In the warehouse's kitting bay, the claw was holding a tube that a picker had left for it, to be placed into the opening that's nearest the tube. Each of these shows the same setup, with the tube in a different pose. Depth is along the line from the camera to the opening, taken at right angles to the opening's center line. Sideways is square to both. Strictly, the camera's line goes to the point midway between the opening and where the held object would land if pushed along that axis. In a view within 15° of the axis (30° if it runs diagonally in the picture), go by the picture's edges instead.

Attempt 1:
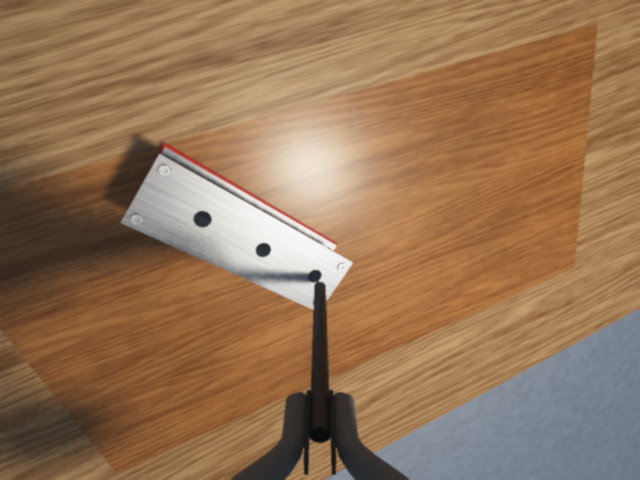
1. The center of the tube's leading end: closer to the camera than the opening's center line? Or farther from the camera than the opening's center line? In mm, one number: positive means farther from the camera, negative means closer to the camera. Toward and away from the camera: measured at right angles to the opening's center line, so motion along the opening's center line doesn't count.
1.6
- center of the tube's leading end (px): (319, 286)
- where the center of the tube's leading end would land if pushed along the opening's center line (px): (314, 278)

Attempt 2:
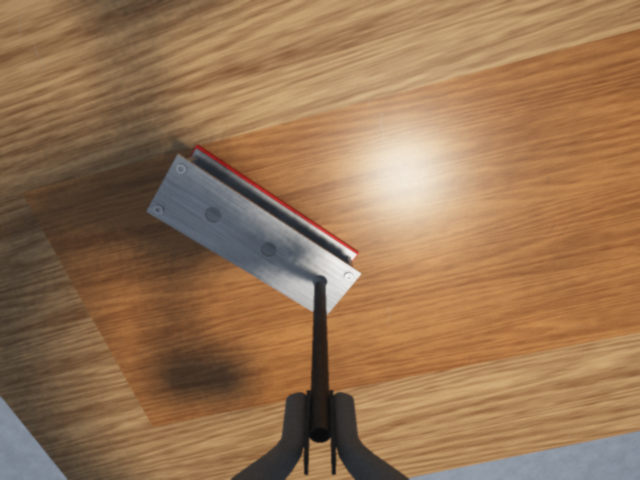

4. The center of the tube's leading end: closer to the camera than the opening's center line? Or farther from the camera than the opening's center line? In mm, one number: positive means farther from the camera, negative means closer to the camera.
-1.1
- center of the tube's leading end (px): (319, 286)
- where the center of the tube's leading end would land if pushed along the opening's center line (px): (320, 280)

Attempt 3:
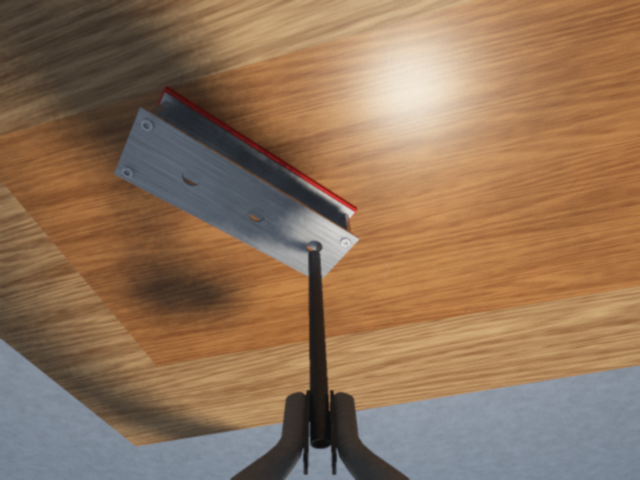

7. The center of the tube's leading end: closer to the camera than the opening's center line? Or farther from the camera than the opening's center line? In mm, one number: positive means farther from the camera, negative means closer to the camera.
2.1
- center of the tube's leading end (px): (314, 255)
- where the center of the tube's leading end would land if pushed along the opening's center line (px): (314, 250)

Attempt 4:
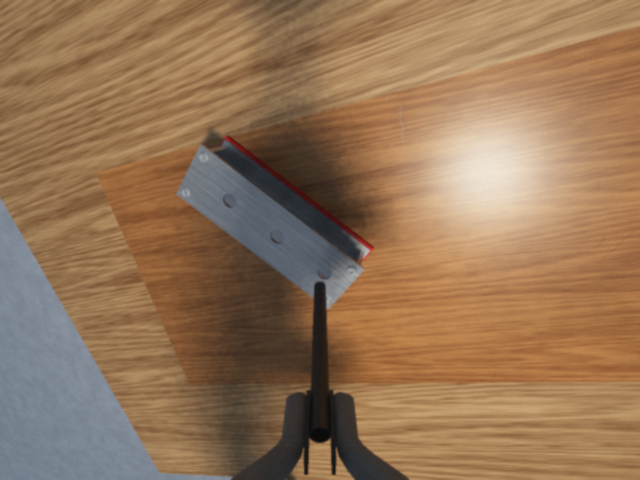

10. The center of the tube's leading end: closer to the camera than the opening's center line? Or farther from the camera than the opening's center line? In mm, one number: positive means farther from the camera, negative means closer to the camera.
0.9
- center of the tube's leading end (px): (320, 286)
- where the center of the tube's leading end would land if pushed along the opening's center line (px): (325, 275)

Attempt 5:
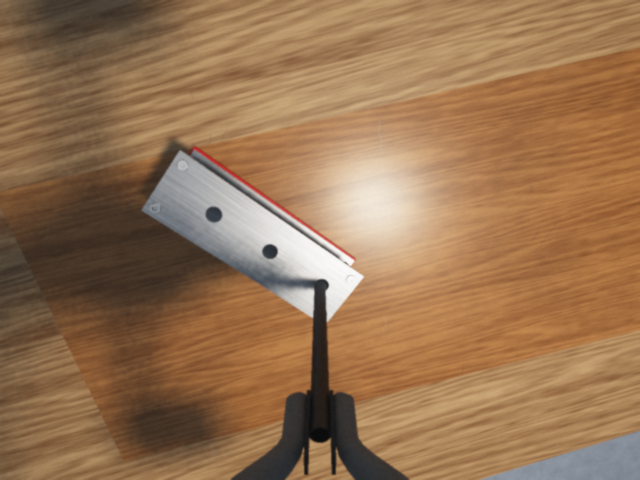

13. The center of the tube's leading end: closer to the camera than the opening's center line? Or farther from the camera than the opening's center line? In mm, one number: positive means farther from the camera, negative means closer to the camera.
-0.9
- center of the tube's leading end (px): (319, 286)
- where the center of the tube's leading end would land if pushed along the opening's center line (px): (319, 284)

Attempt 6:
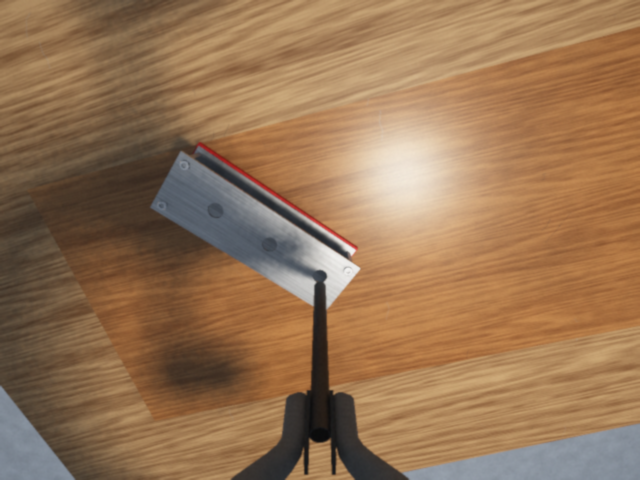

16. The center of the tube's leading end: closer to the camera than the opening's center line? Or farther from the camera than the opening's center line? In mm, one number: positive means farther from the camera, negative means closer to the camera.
0.0
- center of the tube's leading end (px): (319, 286)
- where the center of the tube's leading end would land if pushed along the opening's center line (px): (319, 276)

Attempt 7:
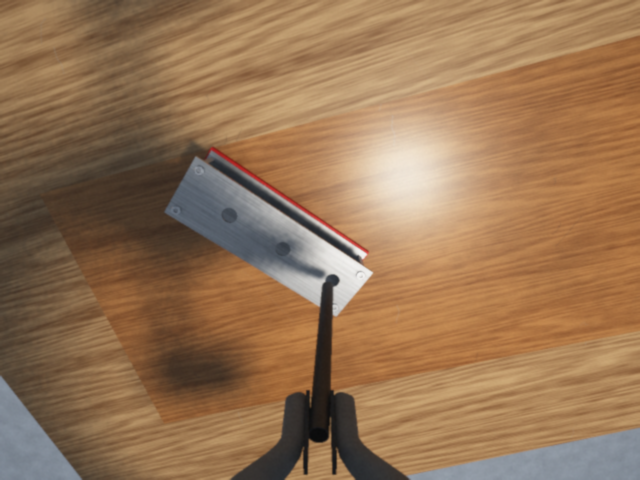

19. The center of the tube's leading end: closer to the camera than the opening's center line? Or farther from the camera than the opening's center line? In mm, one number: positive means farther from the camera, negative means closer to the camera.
-3.1
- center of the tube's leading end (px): (327, 286)
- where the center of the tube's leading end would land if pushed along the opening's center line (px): (327, 276)

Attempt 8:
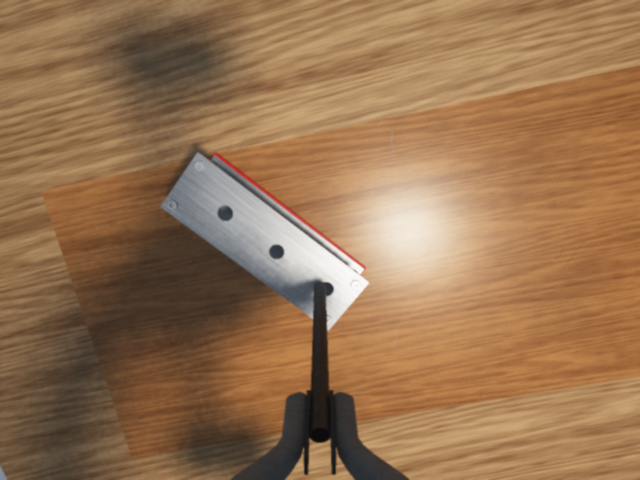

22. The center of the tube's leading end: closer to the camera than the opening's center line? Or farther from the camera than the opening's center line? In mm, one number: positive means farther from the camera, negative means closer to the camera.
-2.5
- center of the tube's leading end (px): (319, 286)
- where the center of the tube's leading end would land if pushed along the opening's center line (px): (320, 284)
